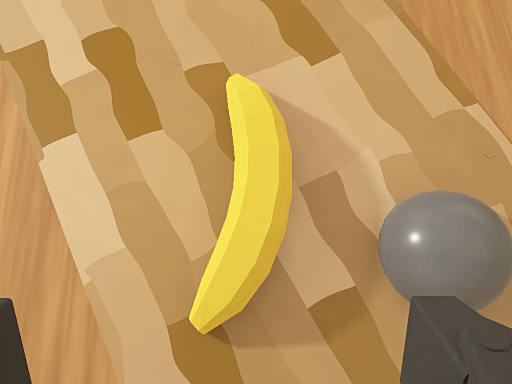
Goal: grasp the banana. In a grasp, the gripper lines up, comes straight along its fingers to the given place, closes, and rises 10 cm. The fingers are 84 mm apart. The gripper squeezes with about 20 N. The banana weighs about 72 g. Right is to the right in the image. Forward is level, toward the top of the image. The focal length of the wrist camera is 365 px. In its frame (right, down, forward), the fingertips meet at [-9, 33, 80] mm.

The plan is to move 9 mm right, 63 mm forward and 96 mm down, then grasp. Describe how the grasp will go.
It's held firmly, and lifts cleanly.

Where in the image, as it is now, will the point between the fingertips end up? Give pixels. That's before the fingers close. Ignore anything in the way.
[256, 196]

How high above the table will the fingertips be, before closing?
19 mm

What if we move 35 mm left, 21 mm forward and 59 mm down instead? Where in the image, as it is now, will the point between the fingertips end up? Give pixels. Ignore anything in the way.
[143, 272]

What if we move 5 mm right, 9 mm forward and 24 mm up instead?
[227, 297]
